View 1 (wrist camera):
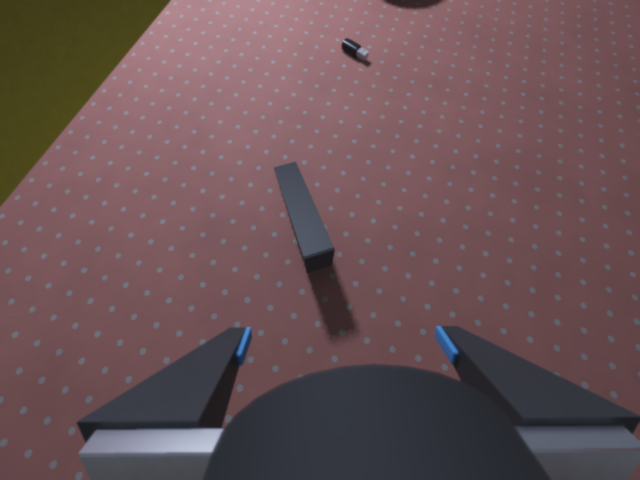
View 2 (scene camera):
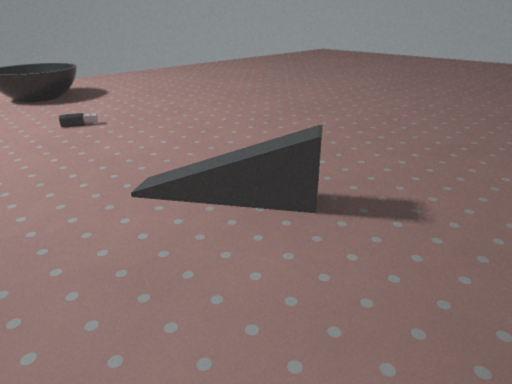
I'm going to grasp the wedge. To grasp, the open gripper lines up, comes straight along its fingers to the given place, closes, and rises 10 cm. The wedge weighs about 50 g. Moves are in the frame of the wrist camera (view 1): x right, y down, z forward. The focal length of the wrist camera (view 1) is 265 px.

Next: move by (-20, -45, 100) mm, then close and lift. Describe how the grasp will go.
It's held firmly, and lifts cleanly.
